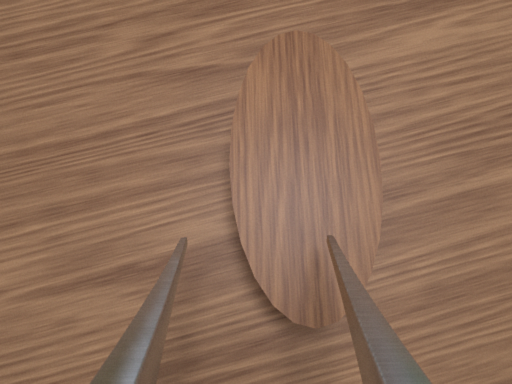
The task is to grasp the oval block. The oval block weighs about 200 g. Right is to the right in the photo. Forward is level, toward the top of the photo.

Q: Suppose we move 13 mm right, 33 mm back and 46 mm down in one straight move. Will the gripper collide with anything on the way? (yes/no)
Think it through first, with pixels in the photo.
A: Path of the gripper's tip: (257, 239) to (279, 305)
Height above the table: 51 mm to 5 mm
After 28 mm, a finger hits the oval block at (335, 276).
Answer: yes
